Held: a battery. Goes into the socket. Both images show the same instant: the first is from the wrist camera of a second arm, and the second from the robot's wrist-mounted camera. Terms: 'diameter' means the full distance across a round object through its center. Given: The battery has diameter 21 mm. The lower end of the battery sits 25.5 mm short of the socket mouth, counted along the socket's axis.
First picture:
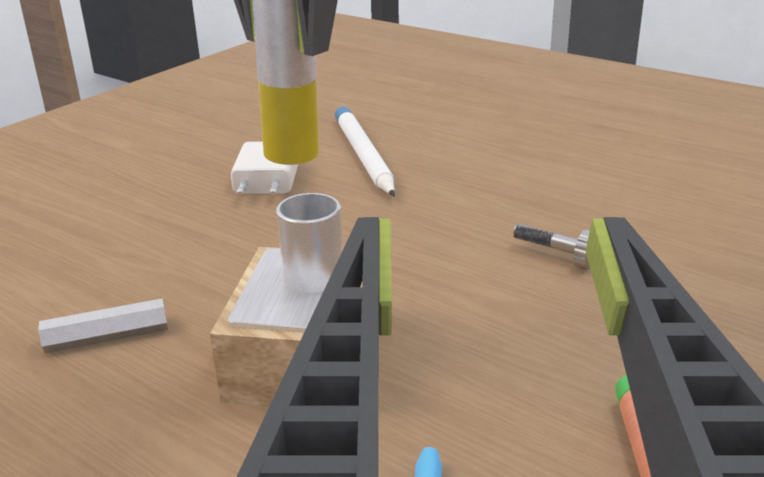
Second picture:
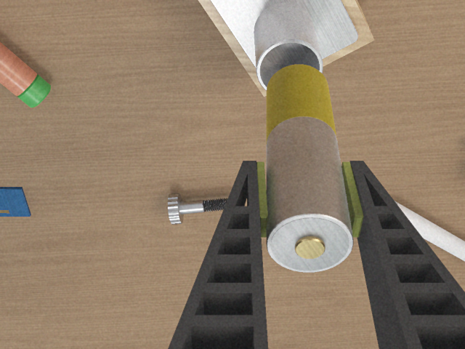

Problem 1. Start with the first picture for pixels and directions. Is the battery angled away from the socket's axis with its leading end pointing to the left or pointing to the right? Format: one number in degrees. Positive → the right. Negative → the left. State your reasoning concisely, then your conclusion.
Leading end at [291, 153]
50 mm back along its center line: [284, 23]
If it were straight, that would be at [280, 22]
The difference has a component of 4.3 px to the right
At about 2.88 px/mm, that's 4.3 / 2.88 = 1.5 mm
Its tail end leans asin(1.5 / 50) = 2° that way, so its leading end points to the left
=> -2
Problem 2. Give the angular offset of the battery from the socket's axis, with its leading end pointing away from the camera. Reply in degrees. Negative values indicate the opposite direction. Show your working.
Leading end at [291, 153]
50 mm back along its center line: [284, 23]
If it were straight, that would be at [280, 22]
The difference has a component of 1.3 px nearer to the camera
At about 0.76 px/mm, that's 1.3 / 0.76 = 1.7 mm
Its tail end leans asin(1.7 / 50) = 2° that way, so its leading end points further from the camera
=> 2
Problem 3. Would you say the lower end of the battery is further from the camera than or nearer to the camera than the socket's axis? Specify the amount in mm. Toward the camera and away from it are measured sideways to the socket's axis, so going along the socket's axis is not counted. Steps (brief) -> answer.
The first picture: leading end at [291, 153], socket at [308, 206]
The second picture: leading end at [297, 91], socket at [289, 70]
Let g be the gap along the axis, d the offset away from the first picture's camera, and s the offset to the right in the first picture
s ≈ -5.0 mm
In the first picture it looks 20.7 mm out along the axis: 0.89 g + 0.45 d = 20.7
In the second picture it looks 1.4 mm across the axis (right is positive): 0.59 d - 0.81 s = 1.4
Solving: g = 25.5 mm, d = -4.5 mm
=> 4.5 mm nearer
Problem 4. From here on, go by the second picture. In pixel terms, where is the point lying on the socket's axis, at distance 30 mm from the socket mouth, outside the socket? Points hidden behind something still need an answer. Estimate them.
[296, 114]
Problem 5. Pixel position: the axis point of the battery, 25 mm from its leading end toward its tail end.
[300, 135]
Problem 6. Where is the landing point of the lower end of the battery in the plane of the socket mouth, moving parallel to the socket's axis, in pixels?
[291, 54]
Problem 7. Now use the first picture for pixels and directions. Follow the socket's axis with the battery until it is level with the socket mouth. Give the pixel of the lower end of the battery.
[296, 212]
